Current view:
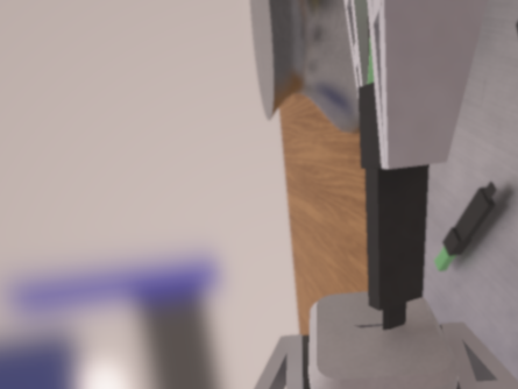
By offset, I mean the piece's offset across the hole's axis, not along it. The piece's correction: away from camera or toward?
Away from the camera.
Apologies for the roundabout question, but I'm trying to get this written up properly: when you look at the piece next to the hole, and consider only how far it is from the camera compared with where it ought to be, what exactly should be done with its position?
Move it farther from the camera
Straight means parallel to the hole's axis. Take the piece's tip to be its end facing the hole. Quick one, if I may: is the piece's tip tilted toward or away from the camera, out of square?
Toward
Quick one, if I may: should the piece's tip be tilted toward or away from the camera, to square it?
Away
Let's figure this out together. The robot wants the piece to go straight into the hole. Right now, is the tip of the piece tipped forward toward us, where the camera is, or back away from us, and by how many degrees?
Forward toward us, 8 degrees.
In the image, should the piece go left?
Yes
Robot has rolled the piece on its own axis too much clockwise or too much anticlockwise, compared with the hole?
anticlockwise
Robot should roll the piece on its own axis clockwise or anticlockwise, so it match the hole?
clockwise
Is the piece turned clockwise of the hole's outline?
No.
